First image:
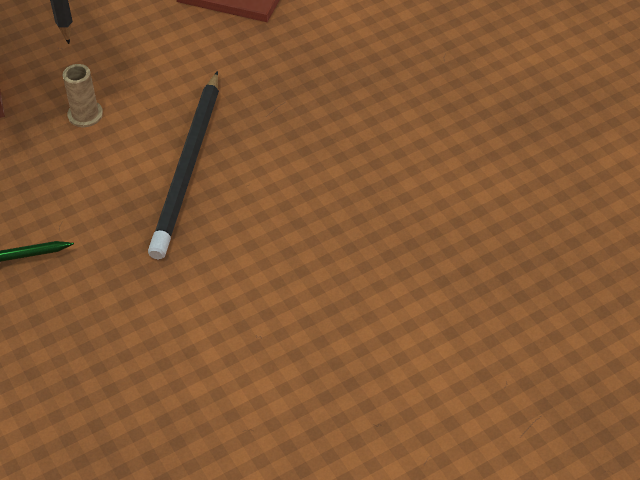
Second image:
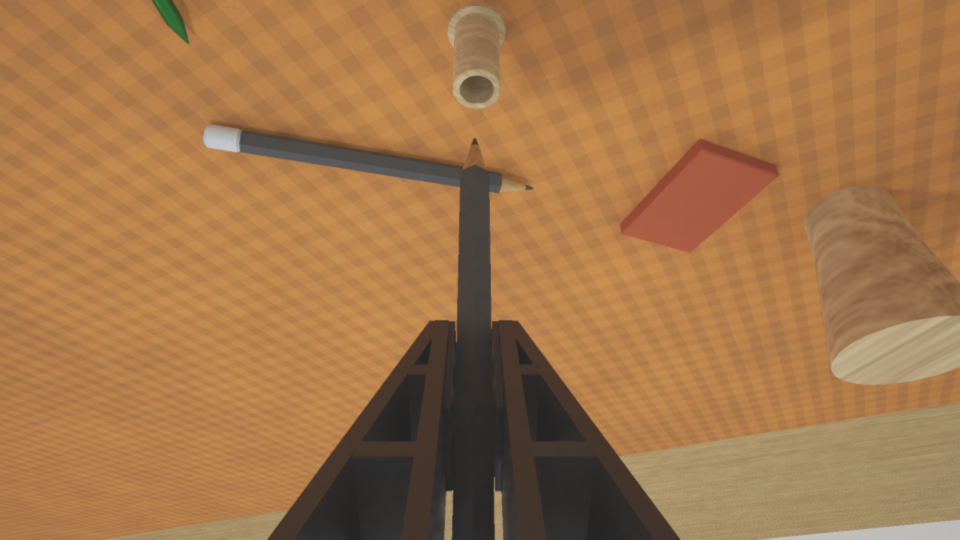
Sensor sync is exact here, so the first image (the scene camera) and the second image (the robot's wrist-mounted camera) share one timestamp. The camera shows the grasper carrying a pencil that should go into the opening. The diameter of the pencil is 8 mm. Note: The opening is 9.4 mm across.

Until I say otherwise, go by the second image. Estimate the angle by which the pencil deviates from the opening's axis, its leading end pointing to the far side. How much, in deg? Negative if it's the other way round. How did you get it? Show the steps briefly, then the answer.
Leading end at (474, 139)
50 mm back along its center line: (474, 307)
If it were straight, that would be at (475, 307)
The difference has a component of 0.0 px to the far side
At about 2.58 px/mm, that's 0.0 / 2.58 = 0.0 mm
Its tail end leans asin(0.0 / 50) = 0° that way
Answer: 0

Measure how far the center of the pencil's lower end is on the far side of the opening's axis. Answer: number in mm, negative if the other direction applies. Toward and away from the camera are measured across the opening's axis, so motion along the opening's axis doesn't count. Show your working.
The second image: leading end at (474, 139), opening at (476, 90)
The first image: leading end at (68, 43), opening at (76, 73)
Let g be the gap along the axis, d the offset away from the second image's camera, and s the offset to the right in the second image
s ≈ -0.6 mm
In the second image it looks 11.8 mm out along the axis: 0.62 g + 0.79 d = 11.8
In the first image it looks 13.9 mm out along the axis: 0.73 g - 0.14 d + 0.66 s = 13.9
Solving: g = 19.5 mm, d = -0.4 mm
Answer: -0.4

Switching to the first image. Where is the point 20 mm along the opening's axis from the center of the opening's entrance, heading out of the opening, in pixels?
(69, 41)

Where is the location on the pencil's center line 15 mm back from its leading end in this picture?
(63, 19)

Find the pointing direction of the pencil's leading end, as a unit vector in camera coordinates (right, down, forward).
[0.02, 0.63, 0.78]

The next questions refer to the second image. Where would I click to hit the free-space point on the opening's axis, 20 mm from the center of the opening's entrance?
(477, 141)

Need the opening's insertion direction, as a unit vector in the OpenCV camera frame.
[0.00, -0.81, 0.58]

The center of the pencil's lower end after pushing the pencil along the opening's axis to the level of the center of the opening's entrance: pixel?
(474, 89)

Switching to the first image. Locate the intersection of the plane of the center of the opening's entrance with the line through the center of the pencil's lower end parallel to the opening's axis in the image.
(75, 73)
